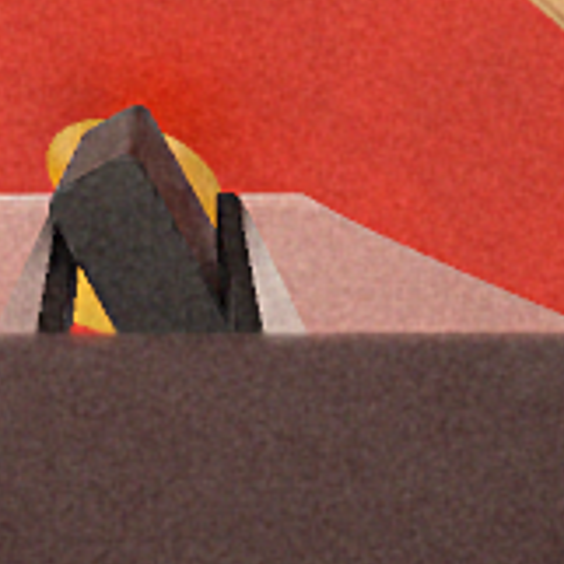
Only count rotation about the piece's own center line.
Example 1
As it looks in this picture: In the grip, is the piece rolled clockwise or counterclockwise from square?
Counterclockwise

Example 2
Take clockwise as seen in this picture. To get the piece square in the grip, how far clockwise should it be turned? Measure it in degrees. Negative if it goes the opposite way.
+29
